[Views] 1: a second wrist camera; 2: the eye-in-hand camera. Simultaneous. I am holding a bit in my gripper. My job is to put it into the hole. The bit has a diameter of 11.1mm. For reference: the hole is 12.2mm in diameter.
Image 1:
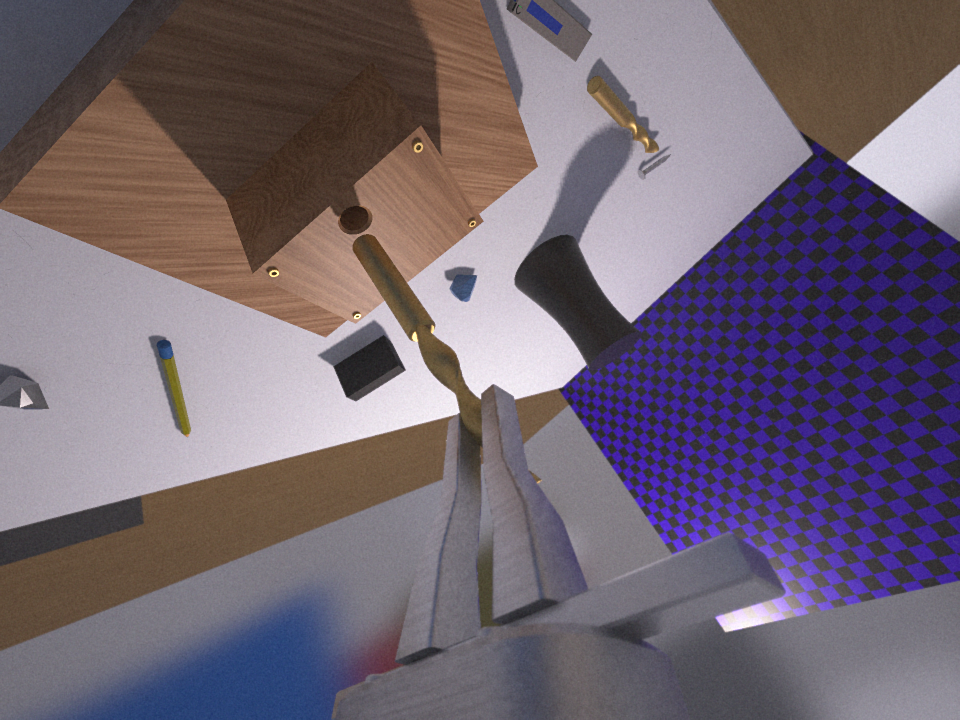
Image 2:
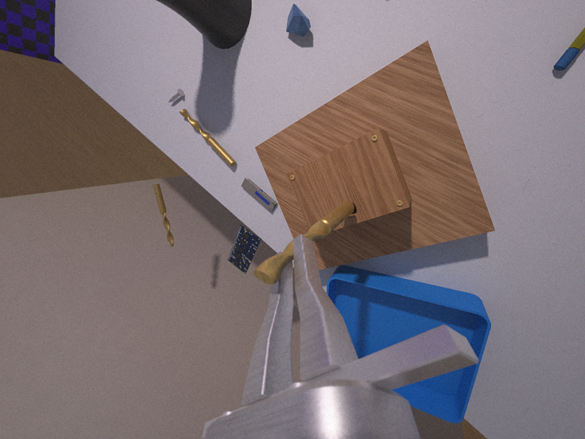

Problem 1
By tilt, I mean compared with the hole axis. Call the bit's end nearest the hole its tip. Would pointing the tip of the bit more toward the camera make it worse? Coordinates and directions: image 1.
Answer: No

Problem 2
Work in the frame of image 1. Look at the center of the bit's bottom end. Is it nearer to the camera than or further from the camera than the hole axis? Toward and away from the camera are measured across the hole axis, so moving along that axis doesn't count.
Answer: further

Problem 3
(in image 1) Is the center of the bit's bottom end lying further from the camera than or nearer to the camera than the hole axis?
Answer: further

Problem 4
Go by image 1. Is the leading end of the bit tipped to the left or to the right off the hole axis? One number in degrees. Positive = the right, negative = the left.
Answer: -4

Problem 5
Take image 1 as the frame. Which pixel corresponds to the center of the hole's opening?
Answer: (355, 220)

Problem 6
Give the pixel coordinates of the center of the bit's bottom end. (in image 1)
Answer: (364, 243)

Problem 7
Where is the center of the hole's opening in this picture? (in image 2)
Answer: (349, 210)

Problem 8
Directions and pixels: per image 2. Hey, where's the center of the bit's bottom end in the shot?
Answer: (348, 207)

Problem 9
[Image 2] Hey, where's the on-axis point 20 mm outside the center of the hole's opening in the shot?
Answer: (343, 215)

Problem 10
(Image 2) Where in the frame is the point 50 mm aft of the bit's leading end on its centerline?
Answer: (324, 226)

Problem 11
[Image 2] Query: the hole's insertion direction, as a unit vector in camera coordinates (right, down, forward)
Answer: [0.45, -0.26, 0.86]

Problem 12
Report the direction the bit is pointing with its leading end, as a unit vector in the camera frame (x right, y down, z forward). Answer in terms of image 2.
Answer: [0.50, -0.30, 0.81]

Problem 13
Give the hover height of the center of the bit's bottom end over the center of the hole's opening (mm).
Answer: 9.1 mm

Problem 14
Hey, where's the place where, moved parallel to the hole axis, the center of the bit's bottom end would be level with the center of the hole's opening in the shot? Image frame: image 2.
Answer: (350, 205)

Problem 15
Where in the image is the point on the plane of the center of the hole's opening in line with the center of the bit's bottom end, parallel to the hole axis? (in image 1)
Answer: (356, 229)
